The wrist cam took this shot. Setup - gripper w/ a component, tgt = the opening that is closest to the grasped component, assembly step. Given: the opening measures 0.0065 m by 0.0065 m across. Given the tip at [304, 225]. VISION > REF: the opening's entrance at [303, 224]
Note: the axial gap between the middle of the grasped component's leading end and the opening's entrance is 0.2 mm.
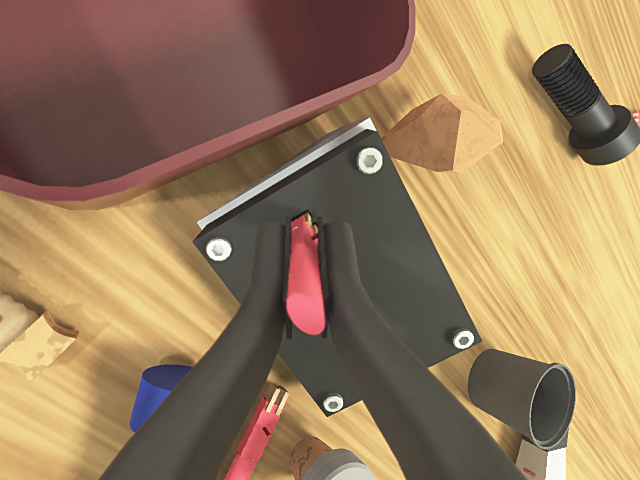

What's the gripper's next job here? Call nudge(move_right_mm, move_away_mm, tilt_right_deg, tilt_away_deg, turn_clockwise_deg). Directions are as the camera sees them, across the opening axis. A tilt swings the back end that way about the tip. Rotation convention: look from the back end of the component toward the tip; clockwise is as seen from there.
nudge(-0.2, -0.3, 0, 0, 0)

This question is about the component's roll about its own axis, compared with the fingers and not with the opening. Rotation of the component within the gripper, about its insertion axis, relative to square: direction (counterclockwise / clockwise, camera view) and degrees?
counterclockwise, 30°

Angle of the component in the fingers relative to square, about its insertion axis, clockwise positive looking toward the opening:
-30°
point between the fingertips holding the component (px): [304, 237]
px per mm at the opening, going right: 3.5
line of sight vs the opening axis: 17°
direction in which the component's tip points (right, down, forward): [-0.05, -0.34, 0.94]
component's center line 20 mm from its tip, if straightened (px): [304, 251]
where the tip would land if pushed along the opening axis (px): [304, 225]
